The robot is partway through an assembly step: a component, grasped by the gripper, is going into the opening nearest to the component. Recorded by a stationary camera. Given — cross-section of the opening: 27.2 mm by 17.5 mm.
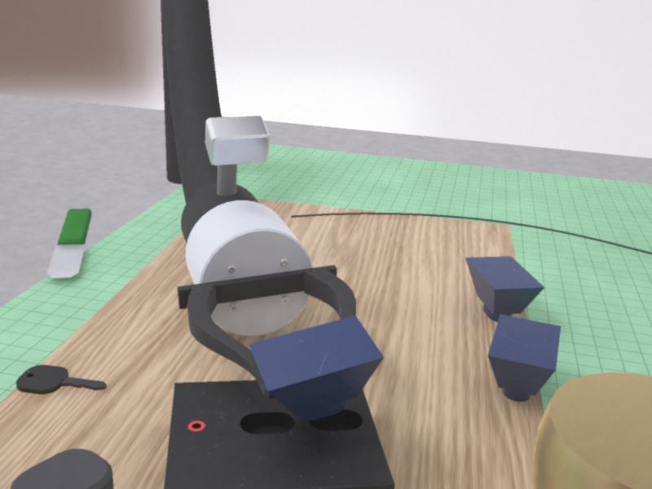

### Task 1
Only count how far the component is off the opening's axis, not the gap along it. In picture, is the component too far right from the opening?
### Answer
No

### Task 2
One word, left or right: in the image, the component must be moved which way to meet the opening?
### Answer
right

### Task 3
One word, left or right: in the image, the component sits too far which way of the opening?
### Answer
left

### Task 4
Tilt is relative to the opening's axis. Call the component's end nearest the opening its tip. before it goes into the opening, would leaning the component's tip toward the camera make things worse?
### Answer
no

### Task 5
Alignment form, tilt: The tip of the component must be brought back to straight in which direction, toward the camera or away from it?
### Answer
The tip must be brought back 8° toward the camera.

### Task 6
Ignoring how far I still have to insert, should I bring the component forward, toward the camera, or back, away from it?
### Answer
I should bring it forward.

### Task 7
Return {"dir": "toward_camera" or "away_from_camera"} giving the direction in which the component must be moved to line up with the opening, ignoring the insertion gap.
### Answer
{"dir": "toward_camera"}

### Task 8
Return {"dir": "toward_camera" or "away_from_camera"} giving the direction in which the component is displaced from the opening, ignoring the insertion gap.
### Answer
{"dir": "away_from_camera"}

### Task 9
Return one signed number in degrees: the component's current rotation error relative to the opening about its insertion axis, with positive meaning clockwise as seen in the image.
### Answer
-11

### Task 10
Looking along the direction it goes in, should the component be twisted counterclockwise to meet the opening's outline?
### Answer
No.

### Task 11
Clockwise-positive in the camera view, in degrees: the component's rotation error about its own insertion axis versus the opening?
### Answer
-11°

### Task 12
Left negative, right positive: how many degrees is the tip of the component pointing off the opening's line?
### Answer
7°

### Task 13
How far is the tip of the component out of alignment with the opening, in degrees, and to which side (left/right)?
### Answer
7 degrees, right
